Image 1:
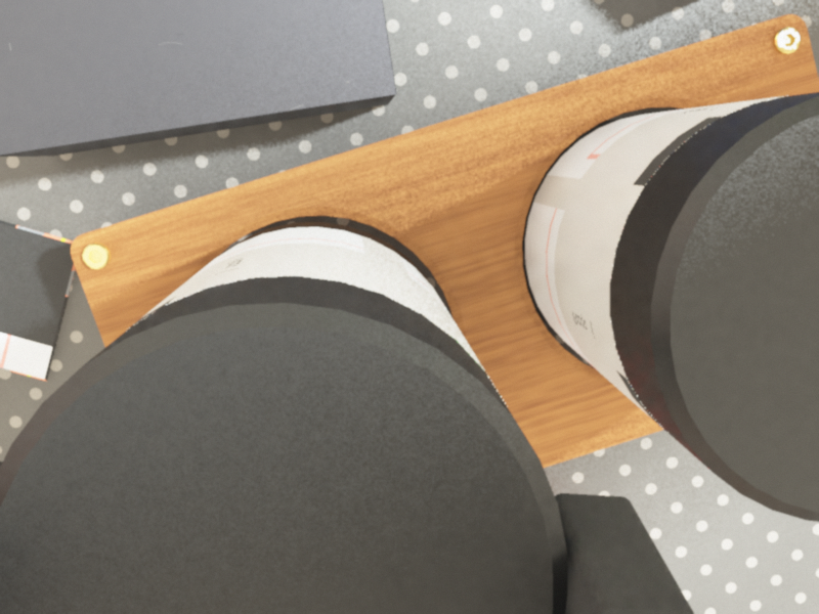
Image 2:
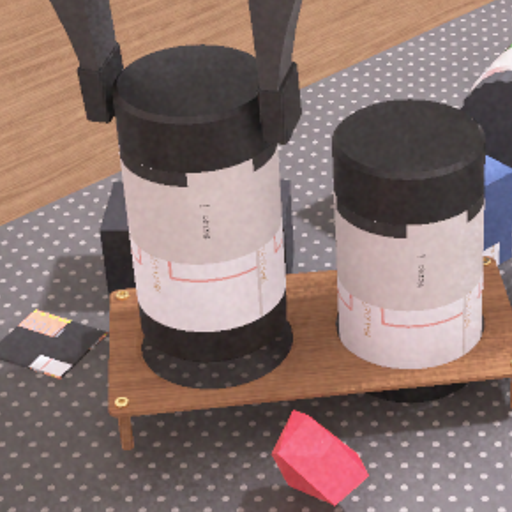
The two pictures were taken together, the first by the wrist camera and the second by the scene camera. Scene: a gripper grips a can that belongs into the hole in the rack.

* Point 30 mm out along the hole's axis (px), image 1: (314, 387)
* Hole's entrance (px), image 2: (217, 338)
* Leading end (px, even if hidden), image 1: (314, 360)
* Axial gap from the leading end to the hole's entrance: 9.5 mm
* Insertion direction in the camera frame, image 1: [-0.07, -0.16, 0.98]
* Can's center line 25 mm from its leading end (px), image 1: (310, 388)
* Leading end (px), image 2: (214, 319)
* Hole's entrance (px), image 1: (319, 355)
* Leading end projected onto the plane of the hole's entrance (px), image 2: (216, 337)
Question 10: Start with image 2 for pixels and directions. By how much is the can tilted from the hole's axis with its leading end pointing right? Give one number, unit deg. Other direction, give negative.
0
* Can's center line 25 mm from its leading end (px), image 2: (210, 271)
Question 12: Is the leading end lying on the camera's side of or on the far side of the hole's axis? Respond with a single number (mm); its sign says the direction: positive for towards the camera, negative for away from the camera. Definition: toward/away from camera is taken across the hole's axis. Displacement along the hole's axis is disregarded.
-1.1
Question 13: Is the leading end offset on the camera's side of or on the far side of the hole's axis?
Far side
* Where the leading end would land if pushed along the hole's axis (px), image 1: (316, 351)
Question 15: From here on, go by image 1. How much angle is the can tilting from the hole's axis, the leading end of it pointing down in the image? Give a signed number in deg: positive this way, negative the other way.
0
